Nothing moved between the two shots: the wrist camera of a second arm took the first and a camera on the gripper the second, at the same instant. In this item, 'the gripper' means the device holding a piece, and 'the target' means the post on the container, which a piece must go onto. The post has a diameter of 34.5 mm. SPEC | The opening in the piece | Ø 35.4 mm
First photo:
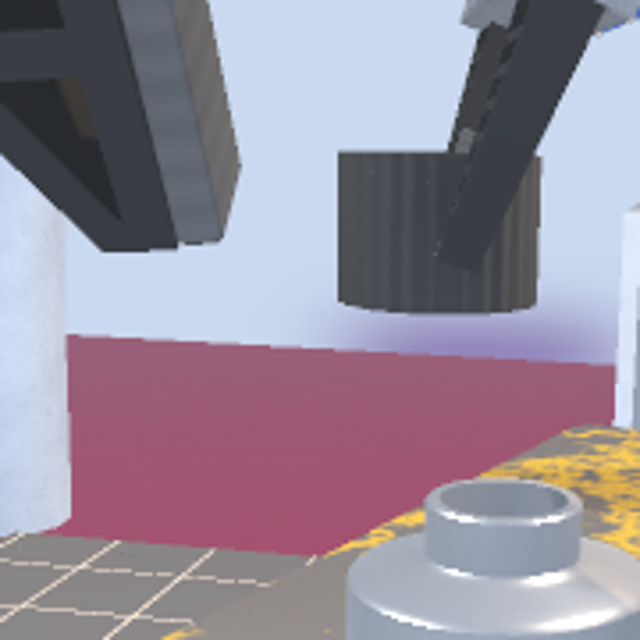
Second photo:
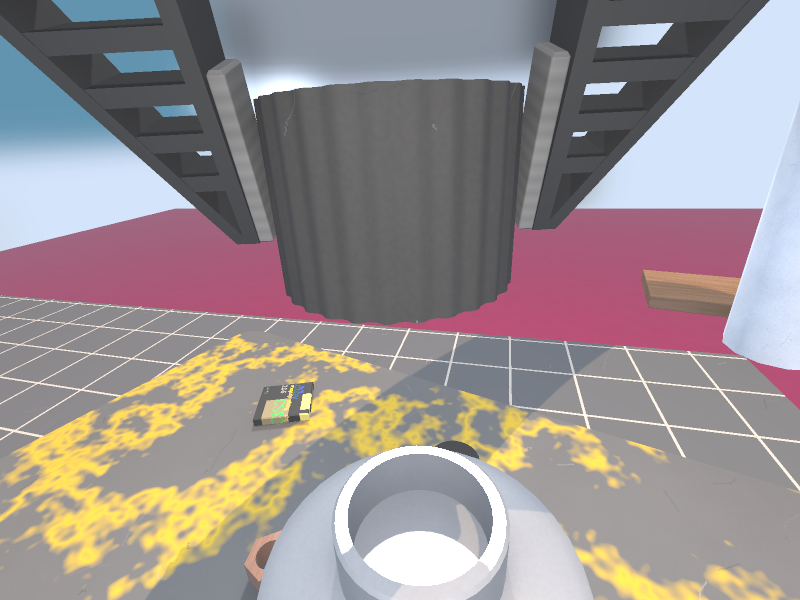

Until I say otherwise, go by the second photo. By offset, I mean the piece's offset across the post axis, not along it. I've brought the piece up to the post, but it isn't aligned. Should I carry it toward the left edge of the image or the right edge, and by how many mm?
The right edge, 2.4 mm

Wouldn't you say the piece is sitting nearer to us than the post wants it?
No

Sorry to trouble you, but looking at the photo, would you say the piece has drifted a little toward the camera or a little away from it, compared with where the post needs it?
away

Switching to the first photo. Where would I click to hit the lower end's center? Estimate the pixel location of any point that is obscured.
(437, 301)

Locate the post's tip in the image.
(503, 498)

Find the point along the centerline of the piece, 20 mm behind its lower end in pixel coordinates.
(439, 203)

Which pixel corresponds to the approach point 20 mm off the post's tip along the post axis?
(506, 409)

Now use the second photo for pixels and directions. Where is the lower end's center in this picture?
(397, 274)

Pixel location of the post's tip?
(419, 508)

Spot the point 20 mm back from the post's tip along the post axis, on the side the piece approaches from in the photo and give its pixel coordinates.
(416, 428)

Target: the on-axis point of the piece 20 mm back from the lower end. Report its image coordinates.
(392, 163)

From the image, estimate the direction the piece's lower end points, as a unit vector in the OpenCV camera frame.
[0.05, 0.92, 0.39]

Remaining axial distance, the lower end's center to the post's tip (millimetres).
43.4 mm

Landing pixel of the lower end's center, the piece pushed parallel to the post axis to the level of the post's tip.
(405, 450)

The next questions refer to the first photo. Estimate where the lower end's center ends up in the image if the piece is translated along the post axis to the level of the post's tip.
(434, 501)
